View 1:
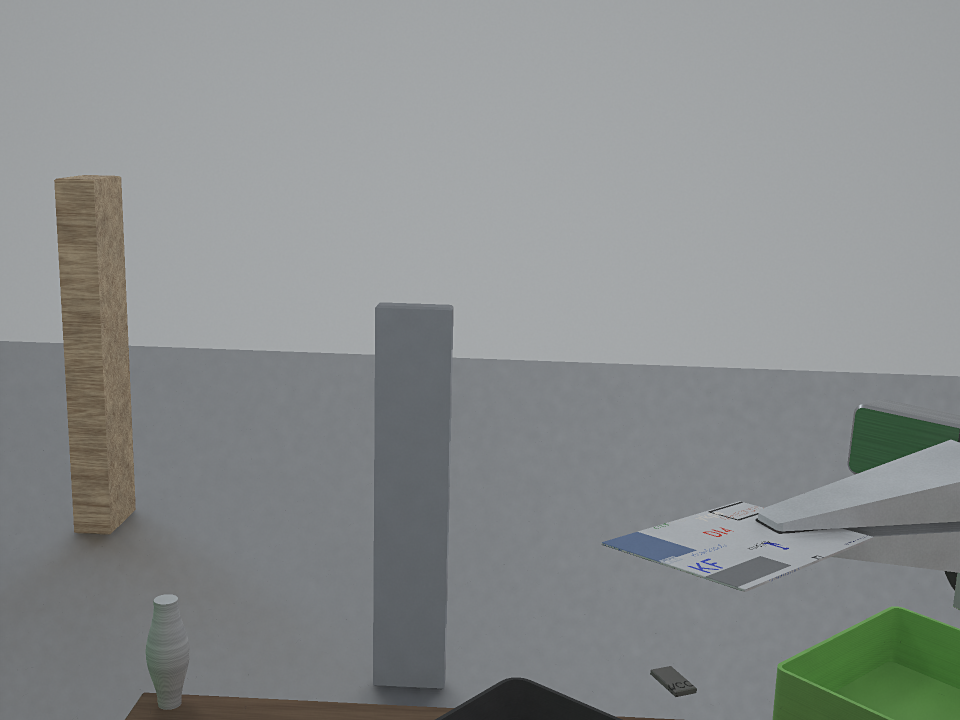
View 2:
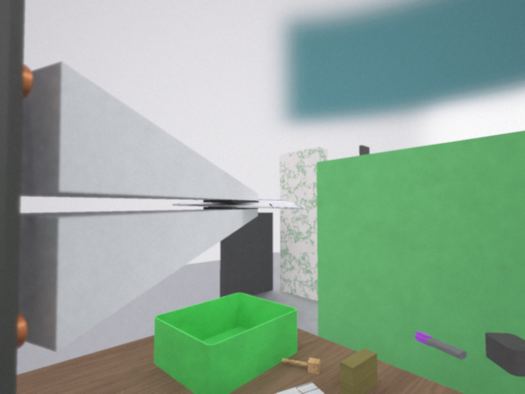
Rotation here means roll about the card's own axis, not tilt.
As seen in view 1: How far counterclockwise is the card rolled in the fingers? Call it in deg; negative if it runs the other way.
2
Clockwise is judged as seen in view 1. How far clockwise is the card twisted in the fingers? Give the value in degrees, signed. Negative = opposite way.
-2
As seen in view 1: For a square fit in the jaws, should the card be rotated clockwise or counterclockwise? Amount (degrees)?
clockwise, 2°
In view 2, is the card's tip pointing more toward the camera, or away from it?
away
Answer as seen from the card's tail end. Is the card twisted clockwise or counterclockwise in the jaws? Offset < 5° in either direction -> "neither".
neither
